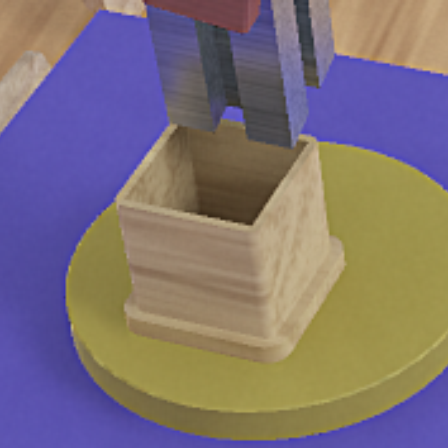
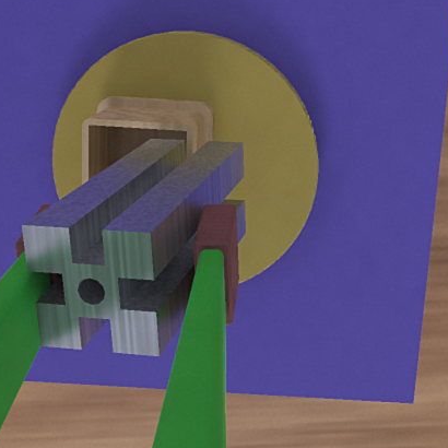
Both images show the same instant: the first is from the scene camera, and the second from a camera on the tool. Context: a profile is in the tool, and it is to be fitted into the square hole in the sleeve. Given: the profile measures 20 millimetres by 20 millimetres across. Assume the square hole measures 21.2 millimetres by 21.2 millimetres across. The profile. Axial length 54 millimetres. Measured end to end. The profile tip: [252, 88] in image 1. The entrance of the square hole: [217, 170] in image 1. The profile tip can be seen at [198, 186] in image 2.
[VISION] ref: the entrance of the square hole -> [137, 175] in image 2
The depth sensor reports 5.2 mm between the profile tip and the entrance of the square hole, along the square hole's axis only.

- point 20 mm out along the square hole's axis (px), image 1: [199, 60]
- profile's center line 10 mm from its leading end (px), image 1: [245, 42]
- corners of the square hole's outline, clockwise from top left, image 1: [184, 116], [308, 141], [251, 226], [123, 199]
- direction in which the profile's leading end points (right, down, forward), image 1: [0.03, 0.51, 0.86]
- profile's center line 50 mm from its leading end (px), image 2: [101, 281]
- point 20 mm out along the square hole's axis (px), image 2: [116, 197]
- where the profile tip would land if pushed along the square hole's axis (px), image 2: [201, 180]
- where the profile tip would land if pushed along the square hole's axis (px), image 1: [256, 115]
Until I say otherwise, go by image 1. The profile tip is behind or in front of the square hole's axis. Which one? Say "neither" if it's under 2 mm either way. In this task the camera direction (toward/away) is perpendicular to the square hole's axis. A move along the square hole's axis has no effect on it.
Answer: behind
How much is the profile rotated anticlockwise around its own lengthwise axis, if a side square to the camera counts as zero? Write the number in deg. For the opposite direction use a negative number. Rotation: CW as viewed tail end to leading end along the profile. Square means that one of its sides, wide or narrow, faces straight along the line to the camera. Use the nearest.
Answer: -26.3
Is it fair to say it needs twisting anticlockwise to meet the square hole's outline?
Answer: No
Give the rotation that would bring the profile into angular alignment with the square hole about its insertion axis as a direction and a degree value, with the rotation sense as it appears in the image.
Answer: clockwise 3.7 deg
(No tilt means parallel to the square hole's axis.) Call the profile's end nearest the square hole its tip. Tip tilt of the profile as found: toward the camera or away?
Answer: As found, the tip is tilted 11.2° away from the camera.
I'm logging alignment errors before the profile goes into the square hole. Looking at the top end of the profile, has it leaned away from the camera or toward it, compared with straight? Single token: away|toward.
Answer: toward
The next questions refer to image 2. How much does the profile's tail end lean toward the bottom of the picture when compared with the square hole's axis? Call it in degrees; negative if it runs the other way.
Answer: 4.2
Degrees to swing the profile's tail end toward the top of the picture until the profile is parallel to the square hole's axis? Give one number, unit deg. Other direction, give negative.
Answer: 4.2
